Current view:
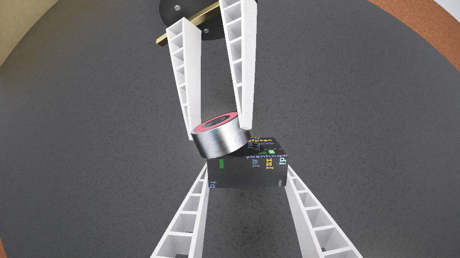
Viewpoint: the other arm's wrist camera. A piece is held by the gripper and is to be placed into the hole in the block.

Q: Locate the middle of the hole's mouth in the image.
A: [239, 147]

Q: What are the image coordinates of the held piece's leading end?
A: [225, 144]

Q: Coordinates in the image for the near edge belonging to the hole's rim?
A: [240, 156]

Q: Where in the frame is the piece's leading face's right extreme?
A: [251, 135]

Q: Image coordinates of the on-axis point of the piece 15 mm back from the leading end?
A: [216, 122]

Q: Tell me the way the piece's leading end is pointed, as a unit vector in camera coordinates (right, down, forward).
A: [0.36, 0.90, 0.25]

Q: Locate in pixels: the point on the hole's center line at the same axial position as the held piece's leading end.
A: [239, 135]

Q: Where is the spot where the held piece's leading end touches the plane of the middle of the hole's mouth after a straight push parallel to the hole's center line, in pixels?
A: [225, 157]

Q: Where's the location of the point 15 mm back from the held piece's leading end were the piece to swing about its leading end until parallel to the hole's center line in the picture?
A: [224, 120]

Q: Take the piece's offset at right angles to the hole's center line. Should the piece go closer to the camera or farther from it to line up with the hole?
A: Farther

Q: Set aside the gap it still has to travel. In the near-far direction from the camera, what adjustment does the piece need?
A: Move it farther from the camera.

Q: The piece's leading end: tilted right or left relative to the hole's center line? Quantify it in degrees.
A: right, 20 degrees

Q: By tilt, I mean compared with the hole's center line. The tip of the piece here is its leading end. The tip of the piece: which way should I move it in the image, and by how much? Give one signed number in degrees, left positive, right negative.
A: 20°

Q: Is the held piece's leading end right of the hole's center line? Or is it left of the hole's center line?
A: left

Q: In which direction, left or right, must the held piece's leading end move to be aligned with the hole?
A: right
